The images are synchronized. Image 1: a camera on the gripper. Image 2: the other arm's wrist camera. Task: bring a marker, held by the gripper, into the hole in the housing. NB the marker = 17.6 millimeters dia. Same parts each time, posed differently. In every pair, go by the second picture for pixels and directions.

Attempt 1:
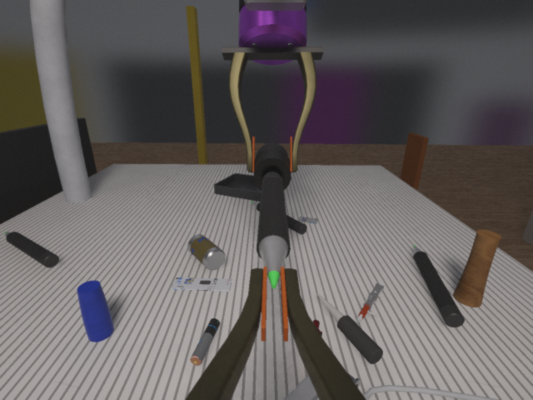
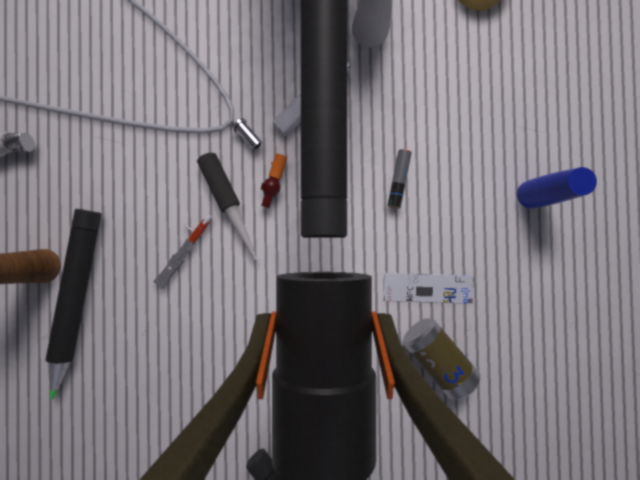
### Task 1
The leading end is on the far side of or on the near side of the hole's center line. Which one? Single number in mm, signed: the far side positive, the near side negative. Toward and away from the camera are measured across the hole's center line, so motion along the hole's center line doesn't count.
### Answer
0
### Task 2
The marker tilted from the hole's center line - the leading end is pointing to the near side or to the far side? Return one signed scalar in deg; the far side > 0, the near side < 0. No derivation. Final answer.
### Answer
0
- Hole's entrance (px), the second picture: (323, 275)
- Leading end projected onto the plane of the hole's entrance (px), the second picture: (323, 275)
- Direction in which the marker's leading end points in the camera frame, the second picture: [0.00, 1.00, -0.01]

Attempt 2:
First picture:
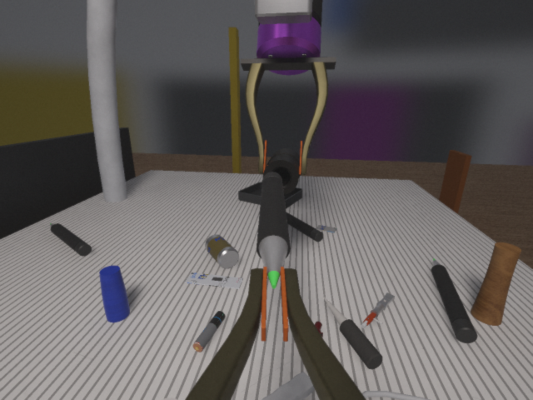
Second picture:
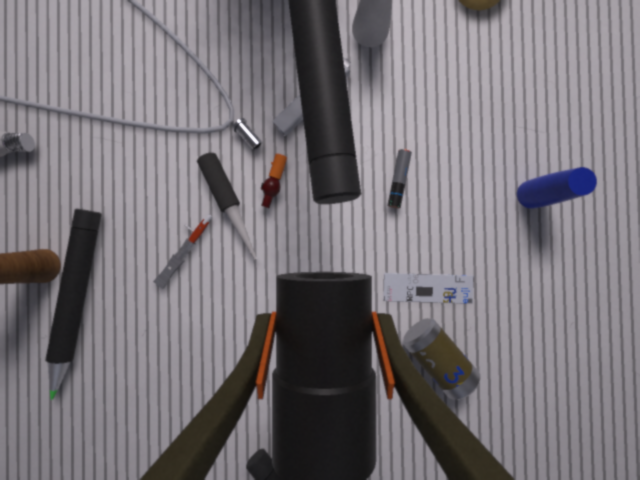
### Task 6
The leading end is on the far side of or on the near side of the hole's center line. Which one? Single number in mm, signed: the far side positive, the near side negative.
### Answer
-3
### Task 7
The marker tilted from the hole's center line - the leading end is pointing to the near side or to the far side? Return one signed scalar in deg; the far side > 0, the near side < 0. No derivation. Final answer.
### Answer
-3
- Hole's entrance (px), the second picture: (323, 275)
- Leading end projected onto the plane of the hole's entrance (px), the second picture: (337, 276)
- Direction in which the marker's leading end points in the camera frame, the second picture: [0.12, 0.99, -0.06]

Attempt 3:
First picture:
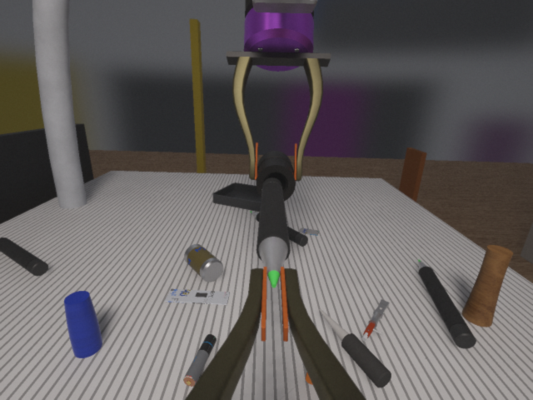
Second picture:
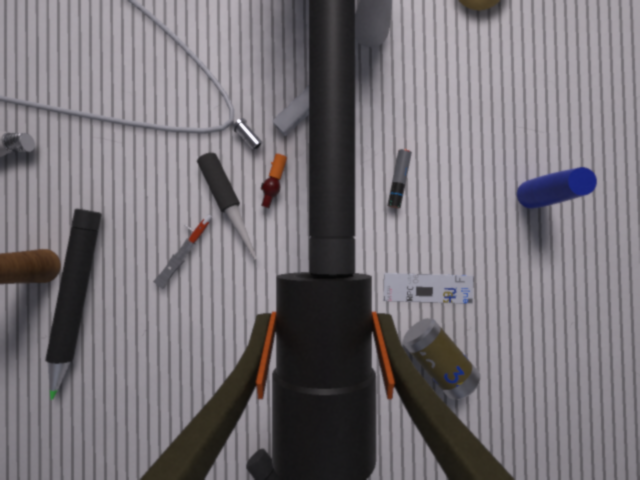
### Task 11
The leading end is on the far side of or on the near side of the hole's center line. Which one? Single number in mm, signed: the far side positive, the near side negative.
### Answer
2
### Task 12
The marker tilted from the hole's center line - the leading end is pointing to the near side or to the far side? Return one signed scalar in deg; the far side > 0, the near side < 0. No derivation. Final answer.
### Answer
0
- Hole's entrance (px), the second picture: (323, 275)
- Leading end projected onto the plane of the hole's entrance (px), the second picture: (332, 275)
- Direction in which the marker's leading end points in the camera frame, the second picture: [0.00, 1.00, -0.01]
